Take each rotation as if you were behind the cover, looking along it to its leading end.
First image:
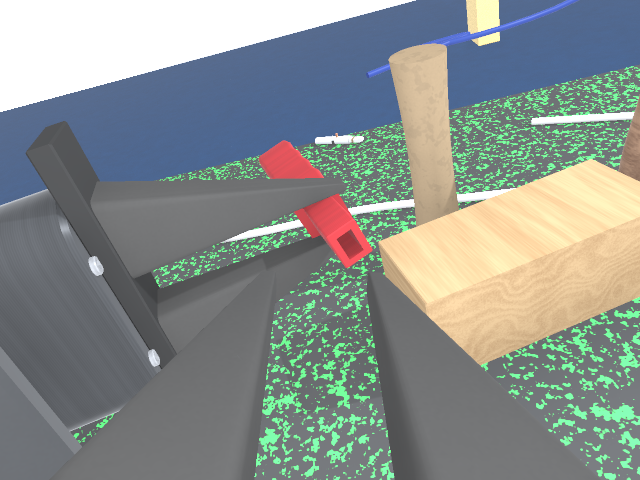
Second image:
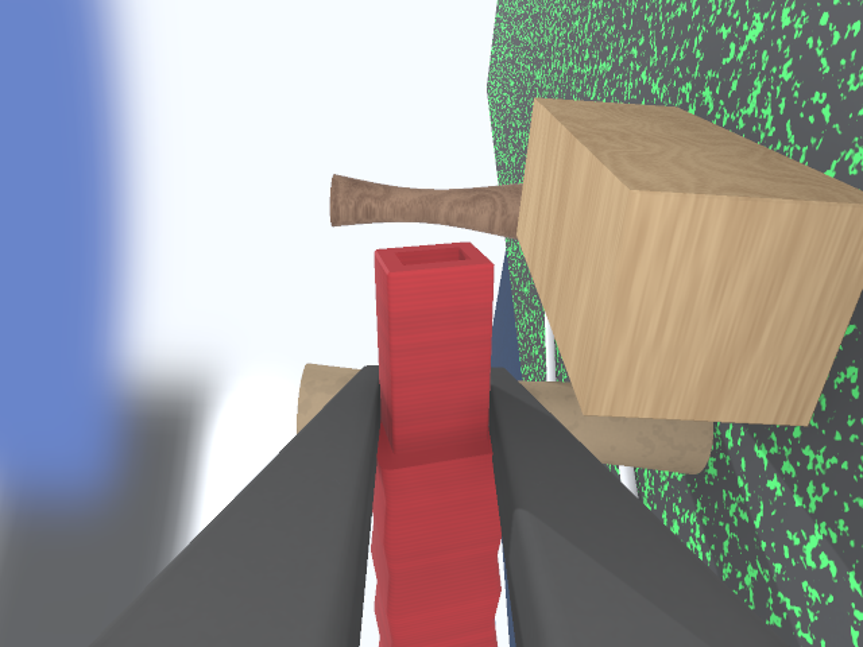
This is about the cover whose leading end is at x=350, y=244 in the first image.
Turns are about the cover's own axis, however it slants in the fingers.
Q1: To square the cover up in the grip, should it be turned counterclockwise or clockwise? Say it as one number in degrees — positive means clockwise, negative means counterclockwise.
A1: -14
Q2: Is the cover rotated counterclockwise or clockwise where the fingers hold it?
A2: clockwise
